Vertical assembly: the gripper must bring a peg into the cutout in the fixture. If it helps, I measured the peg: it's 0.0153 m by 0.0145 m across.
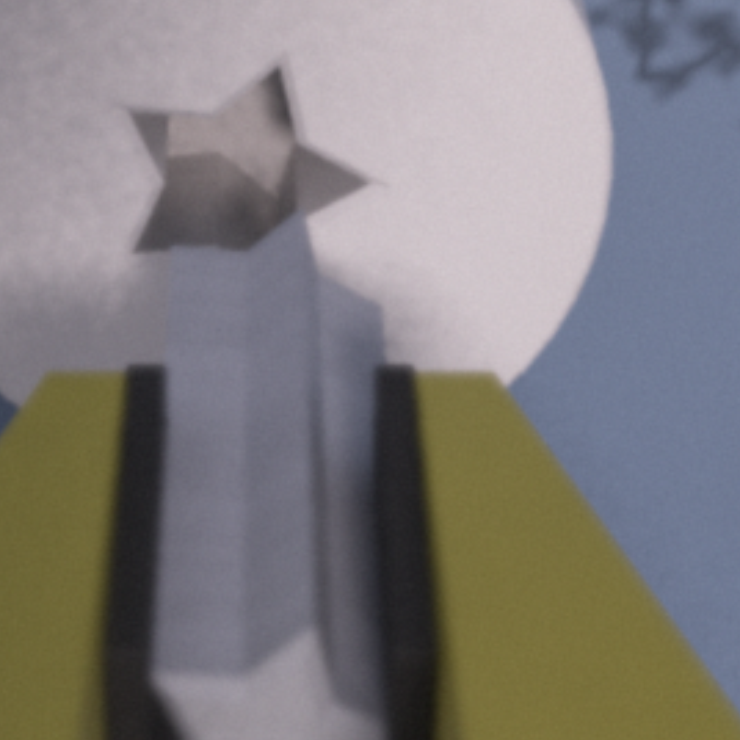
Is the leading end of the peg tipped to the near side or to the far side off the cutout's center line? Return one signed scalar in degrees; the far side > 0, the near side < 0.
0
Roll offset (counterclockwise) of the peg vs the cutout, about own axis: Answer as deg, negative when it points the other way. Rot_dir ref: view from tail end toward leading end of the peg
0
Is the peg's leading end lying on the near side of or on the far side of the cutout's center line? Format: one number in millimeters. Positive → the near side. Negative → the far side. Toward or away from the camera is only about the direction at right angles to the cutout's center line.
-0.5
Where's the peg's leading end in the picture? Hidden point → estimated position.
x=266, y=299
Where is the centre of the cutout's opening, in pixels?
x=238, y=188
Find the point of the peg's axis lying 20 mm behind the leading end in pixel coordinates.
x=267, y=447
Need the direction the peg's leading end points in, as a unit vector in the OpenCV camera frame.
[0.00, -0.54, 0.84]
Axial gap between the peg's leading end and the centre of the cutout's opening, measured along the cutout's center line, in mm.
16.8 mm
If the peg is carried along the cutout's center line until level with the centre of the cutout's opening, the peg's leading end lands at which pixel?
x=266, y=194
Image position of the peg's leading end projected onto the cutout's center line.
x=235, y=292
